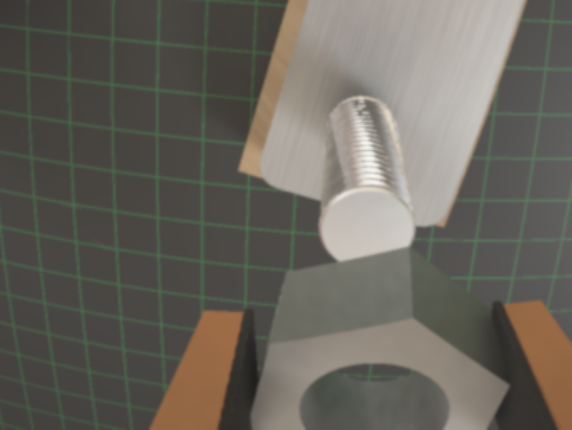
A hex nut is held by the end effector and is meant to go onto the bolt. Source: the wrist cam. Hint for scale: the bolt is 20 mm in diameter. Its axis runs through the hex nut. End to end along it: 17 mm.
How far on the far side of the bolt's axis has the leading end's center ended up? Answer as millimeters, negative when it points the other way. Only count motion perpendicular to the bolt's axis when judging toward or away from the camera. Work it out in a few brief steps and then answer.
Leading end at (376, 337), bolt at (367, 230)
Gap along the axis ≈ 34.8 mm
Pushed straight on, it lands at (369, 235)
Its miss has a component of 4.6 px away from the camera
Scale that way ≈ 4.29 px/mm
Offset = 4.6 / 4.29 = 1.1 mm
Answer: 1.1
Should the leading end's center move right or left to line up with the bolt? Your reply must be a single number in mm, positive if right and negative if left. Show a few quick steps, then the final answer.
Leading end at (376, 337), bolt at (367, 230)
Gap along the axis ≈ 34.8 mm
Pushed straight on, it lands at (369, 235)
Its miss has a component of 2.0 px right
Scale that way ≈ 5.03 px/mm
Offset = 2.0 / 5.03 = 0.4 mm
Answer: -0.4
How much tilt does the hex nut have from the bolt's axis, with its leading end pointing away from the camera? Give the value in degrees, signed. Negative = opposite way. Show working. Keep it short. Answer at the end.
If it were straight, the hex nut would be seen about 37° from end-on
It's seen about 41° from end-on
Its tail end leans 41 - 37 = 4° away from the camera, so its leading end points towards the camera
Answer: -4
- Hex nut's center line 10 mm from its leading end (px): (375, 380)
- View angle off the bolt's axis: 28°
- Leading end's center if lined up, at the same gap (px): (373, 332)
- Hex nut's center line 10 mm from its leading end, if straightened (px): (378, 376)
